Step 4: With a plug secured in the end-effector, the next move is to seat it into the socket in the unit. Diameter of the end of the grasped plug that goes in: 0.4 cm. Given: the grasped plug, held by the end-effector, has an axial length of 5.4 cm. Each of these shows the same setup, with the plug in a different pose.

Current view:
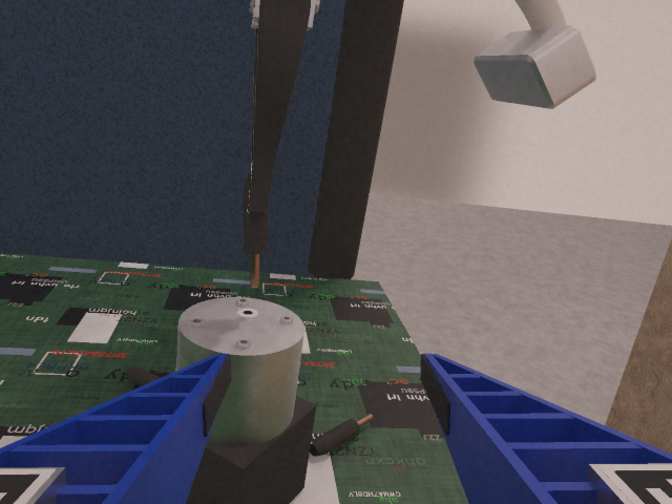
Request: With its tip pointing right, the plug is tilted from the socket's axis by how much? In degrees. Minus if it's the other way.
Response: 4
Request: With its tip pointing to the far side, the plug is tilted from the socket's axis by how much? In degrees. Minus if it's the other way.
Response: 0
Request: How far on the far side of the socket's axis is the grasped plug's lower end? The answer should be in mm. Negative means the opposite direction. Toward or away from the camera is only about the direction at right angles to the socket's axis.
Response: -2
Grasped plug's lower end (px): (254,286)
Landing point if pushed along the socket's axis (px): (251,314)

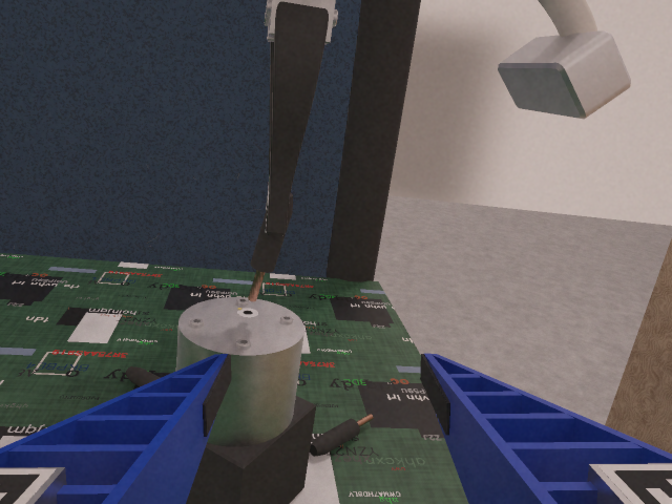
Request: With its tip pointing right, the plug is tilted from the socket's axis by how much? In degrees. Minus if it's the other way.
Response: -10
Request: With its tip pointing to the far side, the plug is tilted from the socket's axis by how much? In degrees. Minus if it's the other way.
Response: 6
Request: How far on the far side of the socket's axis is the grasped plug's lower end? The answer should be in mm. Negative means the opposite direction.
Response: -8
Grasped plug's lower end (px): (251,300)
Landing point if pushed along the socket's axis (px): (249,320)

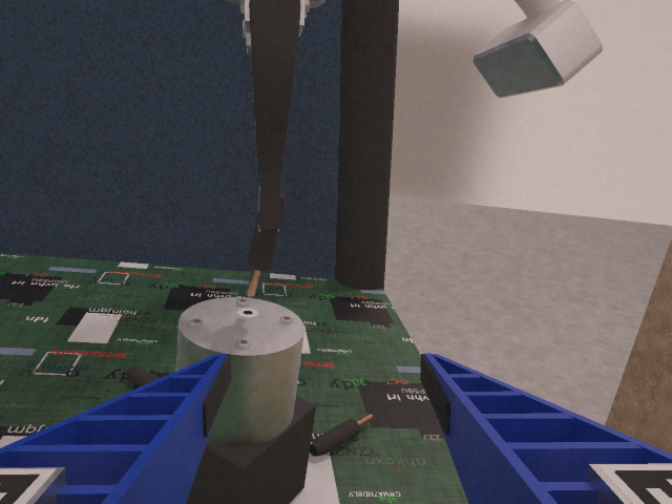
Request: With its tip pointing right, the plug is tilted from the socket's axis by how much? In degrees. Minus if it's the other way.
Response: -7
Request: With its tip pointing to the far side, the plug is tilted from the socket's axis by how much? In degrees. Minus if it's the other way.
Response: 13
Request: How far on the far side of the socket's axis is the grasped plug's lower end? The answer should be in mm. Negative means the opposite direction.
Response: -4
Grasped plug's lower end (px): (250,294)
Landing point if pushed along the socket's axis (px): (248,316)

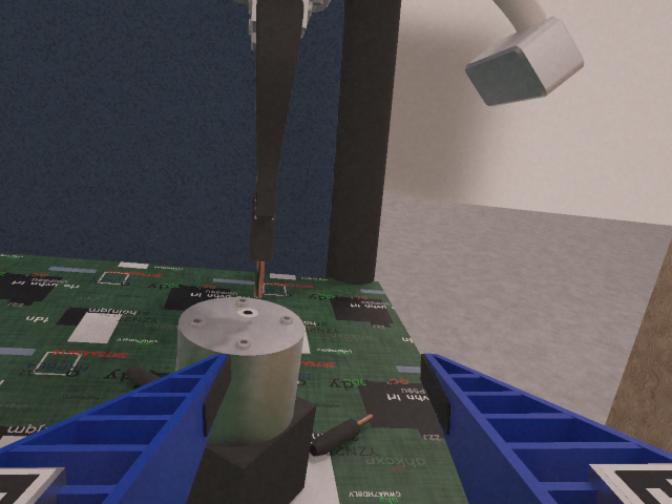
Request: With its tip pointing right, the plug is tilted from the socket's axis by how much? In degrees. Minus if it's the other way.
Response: 2
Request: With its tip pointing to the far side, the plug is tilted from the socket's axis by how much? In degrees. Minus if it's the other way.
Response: -9
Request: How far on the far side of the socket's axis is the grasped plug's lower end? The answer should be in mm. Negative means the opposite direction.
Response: -6
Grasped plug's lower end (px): (258,297)
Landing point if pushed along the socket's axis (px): (255,319)

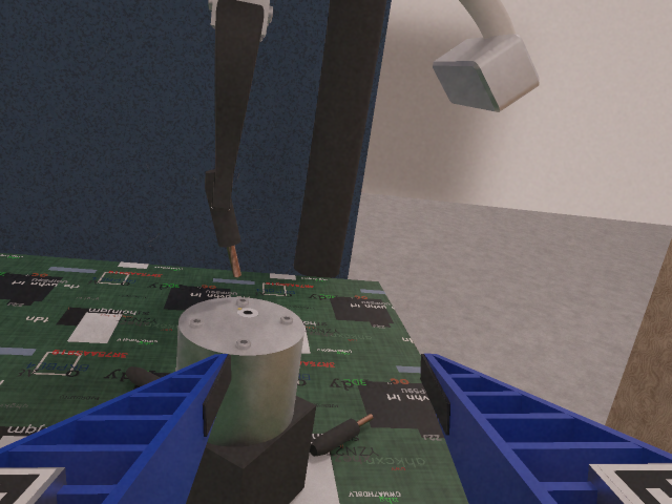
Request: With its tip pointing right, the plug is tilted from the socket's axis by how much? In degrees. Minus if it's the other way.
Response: 16
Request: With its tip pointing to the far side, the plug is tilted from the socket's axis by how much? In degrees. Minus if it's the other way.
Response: 2
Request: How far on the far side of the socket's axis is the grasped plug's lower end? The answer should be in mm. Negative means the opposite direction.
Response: 15
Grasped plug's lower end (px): (237,276)
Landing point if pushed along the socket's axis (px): (235,298)

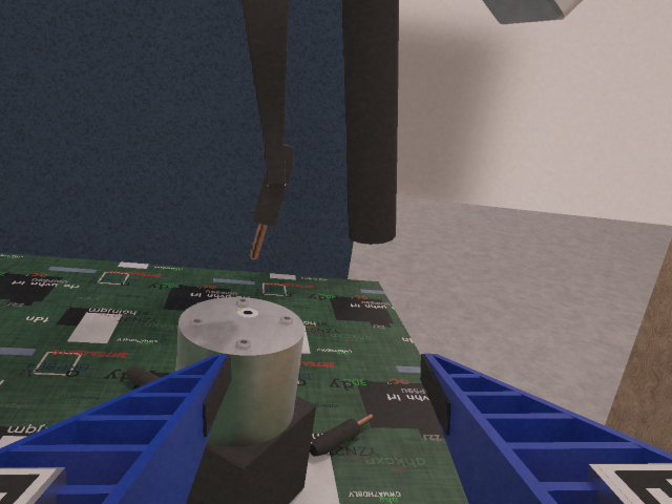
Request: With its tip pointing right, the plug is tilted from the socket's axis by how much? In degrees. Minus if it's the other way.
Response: -11
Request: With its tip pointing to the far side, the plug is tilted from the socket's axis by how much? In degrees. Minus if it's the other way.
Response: -2
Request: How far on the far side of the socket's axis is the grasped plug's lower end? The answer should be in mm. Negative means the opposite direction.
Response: 0
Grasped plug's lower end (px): (252,258)
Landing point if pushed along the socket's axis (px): (247,312)

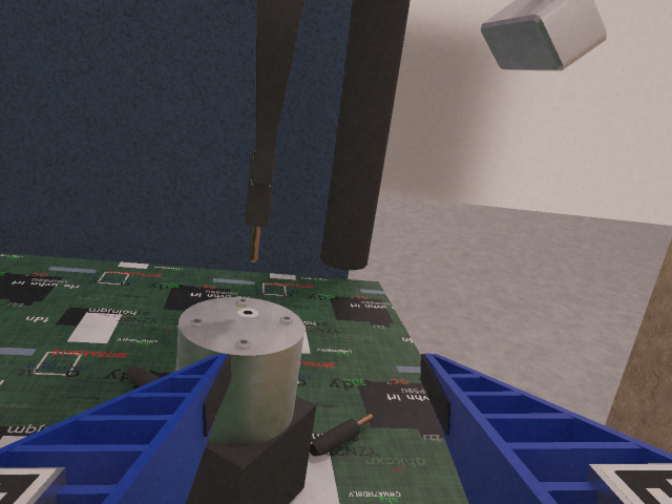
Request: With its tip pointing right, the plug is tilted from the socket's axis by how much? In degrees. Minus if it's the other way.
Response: 0
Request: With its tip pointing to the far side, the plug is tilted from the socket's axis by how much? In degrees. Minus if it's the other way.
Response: 0
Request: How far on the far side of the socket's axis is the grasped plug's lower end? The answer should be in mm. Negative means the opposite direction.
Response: 0
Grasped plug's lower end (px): (252,260)
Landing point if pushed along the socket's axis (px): (248,312)

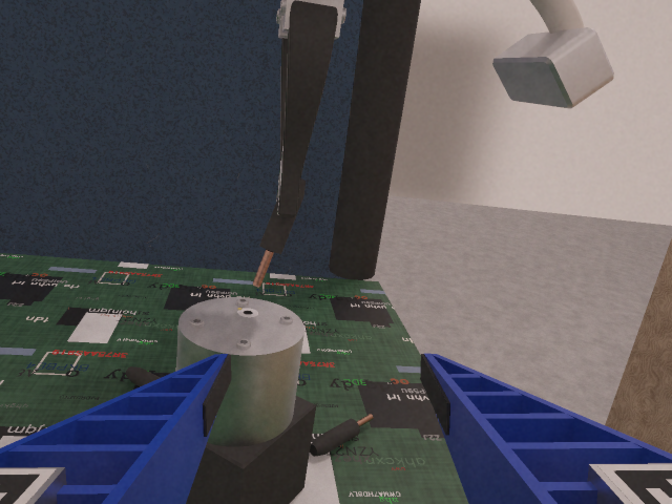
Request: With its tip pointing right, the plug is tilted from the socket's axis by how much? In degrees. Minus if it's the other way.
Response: -16
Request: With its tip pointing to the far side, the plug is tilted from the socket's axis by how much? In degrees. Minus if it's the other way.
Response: -14
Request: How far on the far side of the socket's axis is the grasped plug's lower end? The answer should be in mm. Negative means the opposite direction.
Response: -3
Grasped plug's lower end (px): (256,286)
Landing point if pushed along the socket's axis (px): (253,315)
